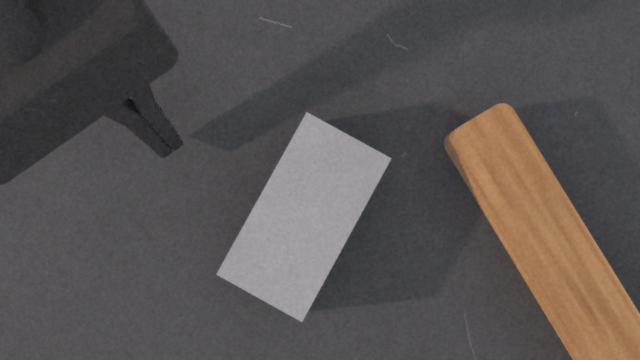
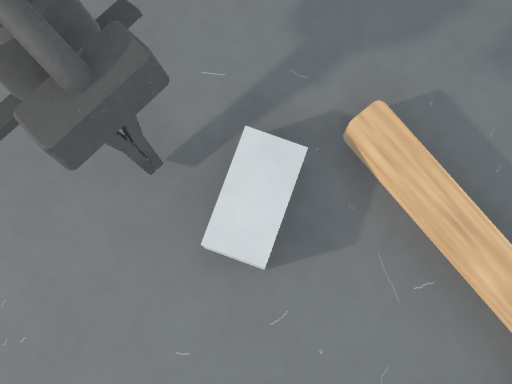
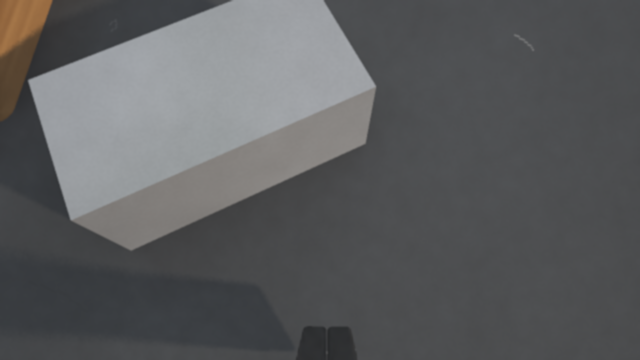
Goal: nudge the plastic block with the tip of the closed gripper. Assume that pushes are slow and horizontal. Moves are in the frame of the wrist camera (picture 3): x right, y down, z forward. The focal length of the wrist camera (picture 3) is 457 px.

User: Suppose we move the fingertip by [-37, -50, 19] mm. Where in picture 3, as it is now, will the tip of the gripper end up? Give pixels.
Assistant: [191, 149]

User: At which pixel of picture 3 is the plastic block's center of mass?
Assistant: [215, 115]

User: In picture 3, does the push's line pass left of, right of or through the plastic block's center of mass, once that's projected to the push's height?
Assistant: Left of it

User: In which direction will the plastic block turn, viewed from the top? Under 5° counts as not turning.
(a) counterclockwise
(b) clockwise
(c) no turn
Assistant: b
